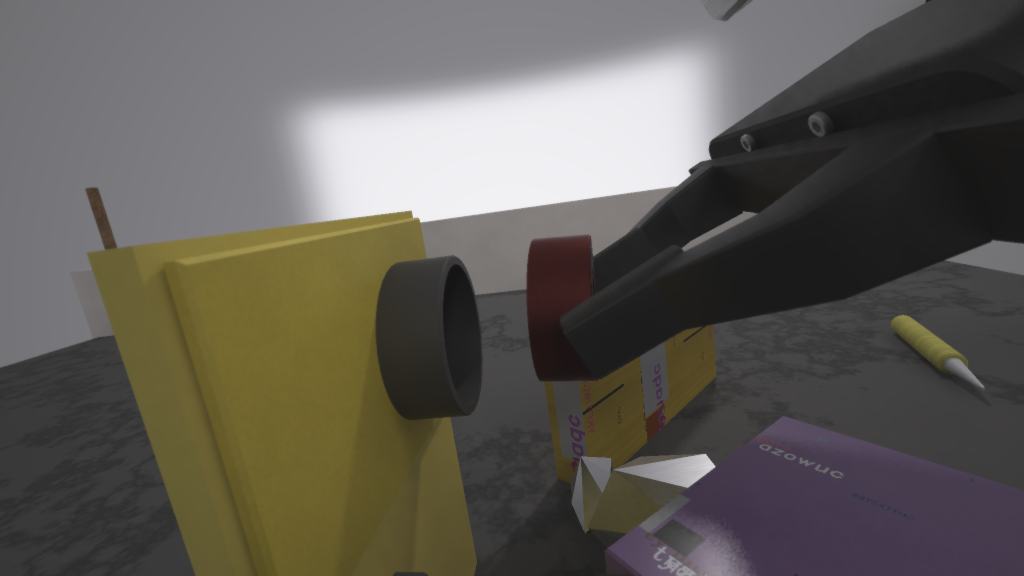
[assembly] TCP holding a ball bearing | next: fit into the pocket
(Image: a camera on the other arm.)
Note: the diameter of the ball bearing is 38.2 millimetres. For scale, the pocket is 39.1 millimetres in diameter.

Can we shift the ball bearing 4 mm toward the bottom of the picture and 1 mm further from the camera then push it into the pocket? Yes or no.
No. Swing the ball bearing's rear end 4° toward the top of the picture and 4° further from the camera, pivoting on its leading end. Then make that move, and slide it straight in.
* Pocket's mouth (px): [464, 333]
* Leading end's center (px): [539, 309]
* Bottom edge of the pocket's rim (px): [471, 404]
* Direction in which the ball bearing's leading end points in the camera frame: [-0.98, 0.06, 0.21]
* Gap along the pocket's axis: 22 mm
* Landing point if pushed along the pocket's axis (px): [462, 317]
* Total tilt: 5°
